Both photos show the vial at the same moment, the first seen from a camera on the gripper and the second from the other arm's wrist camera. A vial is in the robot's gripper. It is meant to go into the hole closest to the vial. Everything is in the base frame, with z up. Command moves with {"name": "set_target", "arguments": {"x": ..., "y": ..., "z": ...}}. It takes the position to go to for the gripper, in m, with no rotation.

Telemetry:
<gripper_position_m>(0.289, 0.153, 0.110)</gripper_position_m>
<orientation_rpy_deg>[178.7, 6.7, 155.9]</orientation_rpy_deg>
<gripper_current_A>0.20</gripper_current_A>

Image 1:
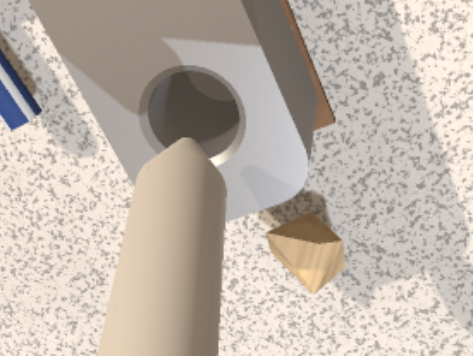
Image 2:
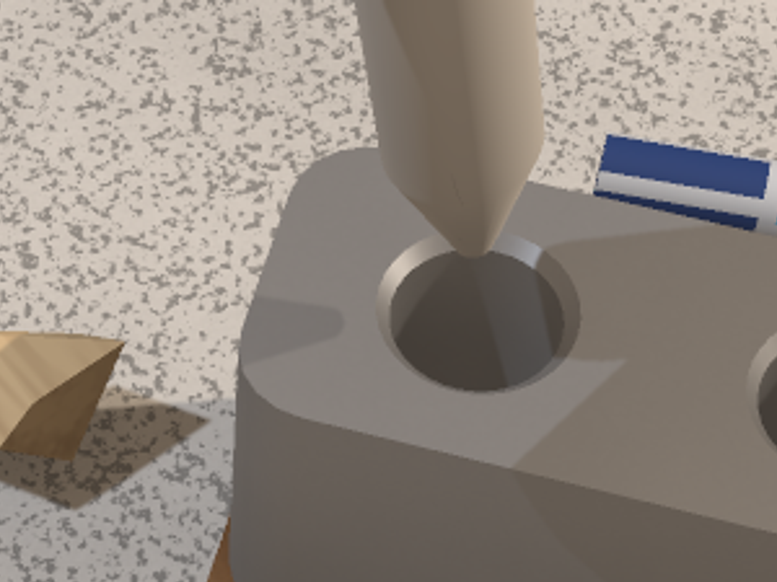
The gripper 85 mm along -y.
{"name": "set_target", "arguments": {"x": 0.289, "y": 0.068, "z": 0.110}}
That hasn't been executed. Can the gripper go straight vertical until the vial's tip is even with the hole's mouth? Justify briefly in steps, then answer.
Now at (0.289, 0.153, 0.110)
Move by (0.000, 0.000, -0.010)
x: 0.289 + 0.000 = 0.289
y: 0.153 + 0.000 = 0.153
z: 0.110 - 0.010 = 0.100
Final answer: {"name": "set_target", "arguments": {"x": 0.289, "y": 0.153, "z": 0.100}}
